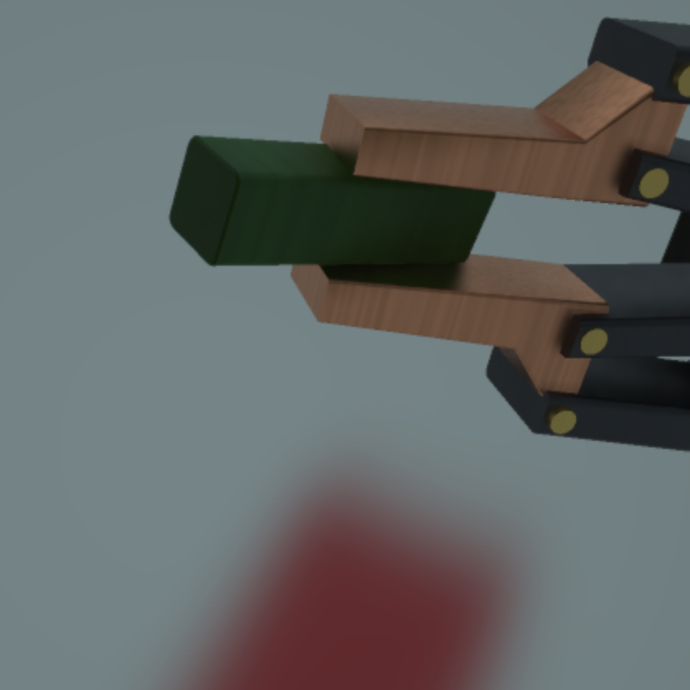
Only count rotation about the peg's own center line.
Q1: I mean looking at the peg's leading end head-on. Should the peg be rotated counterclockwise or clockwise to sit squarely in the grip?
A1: Counterclockwise
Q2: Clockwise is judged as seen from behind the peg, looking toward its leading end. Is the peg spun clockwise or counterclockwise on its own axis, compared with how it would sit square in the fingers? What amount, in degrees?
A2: 7° counterclockwise
